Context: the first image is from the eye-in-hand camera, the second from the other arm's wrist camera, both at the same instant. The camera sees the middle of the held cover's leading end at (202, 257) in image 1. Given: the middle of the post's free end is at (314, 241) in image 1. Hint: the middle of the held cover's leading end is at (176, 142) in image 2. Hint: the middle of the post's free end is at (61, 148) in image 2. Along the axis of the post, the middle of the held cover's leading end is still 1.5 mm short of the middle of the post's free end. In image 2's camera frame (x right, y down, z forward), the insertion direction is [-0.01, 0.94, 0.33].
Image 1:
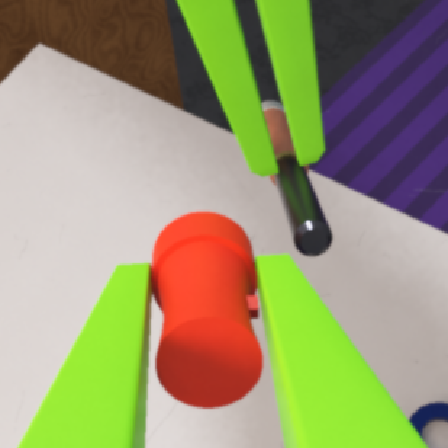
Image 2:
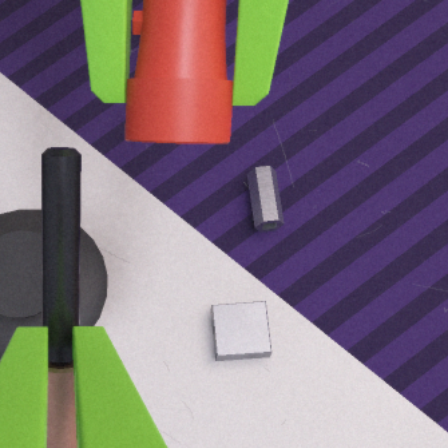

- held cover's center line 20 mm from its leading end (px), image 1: (206, 316)
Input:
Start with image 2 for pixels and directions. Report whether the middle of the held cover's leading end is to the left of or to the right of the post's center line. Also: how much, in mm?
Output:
19.1 mm right
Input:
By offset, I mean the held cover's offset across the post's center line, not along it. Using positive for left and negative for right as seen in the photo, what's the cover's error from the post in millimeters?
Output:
-19.1 mm
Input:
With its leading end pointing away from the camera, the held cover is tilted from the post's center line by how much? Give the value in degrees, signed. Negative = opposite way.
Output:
-3
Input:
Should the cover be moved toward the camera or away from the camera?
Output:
away from the camera
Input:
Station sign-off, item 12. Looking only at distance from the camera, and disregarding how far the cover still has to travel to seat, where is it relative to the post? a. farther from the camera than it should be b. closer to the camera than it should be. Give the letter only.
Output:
b
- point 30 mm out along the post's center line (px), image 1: (343, 323)
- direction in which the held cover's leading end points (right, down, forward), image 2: [-0.02, 0.96, 0.29]
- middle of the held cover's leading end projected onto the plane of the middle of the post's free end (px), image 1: (202, 253)
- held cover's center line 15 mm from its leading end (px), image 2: (182, 44)
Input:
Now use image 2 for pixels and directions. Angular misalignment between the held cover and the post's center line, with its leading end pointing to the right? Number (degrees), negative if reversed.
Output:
0
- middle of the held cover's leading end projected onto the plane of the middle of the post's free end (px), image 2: (176, 151)
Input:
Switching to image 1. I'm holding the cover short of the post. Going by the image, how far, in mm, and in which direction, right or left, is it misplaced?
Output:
19.1 mm, left
